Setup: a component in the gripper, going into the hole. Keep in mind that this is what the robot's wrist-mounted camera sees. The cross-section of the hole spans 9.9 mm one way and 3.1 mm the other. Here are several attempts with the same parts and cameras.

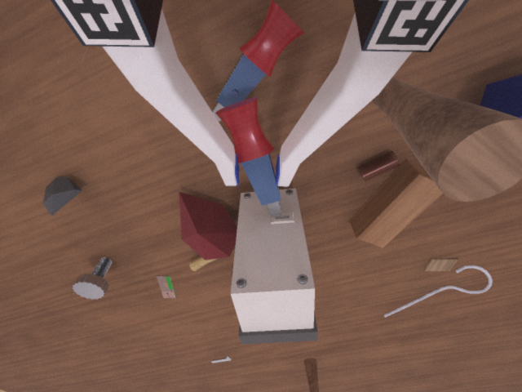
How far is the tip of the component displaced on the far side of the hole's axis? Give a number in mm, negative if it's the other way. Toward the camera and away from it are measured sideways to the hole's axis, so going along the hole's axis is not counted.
-1.2
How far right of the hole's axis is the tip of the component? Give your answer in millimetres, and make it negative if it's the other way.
-3.3
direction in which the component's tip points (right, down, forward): [0.32, 0.83, 0.47]

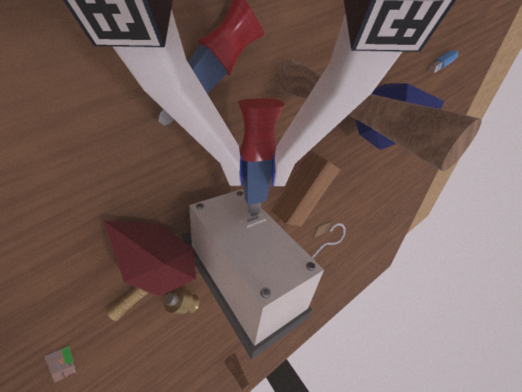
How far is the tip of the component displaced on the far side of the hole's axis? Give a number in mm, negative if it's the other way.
3.3
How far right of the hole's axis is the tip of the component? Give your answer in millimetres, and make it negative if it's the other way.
0.6
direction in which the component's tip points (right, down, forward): [-0.07, 0.81, 0.59]
